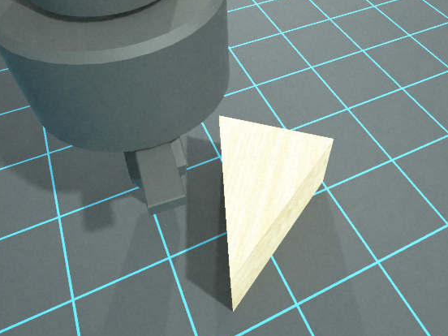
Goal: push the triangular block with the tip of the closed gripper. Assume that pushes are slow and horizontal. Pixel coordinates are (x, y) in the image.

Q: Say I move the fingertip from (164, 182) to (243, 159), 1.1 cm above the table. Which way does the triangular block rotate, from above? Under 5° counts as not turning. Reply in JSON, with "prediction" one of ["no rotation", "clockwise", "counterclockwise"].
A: {"prediction": "clockwise"}
